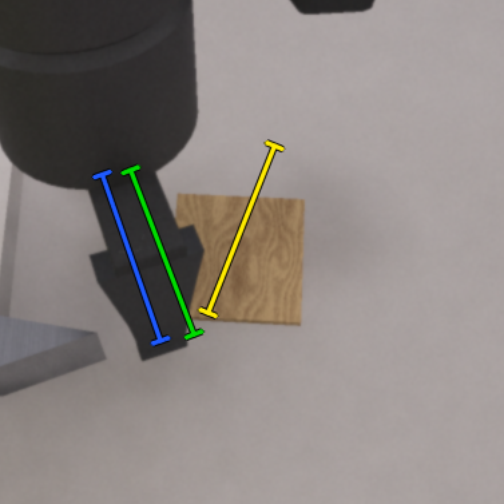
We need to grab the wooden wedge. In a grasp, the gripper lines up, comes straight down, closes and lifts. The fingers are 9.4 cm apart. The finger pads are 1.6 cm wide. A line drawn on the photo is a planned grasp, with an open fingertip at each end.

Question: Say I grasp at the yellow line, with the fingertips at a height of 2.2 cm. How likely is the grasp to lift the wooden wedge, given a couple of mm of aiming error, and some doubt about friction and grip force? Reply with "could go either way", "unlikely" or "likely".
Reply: unlikely
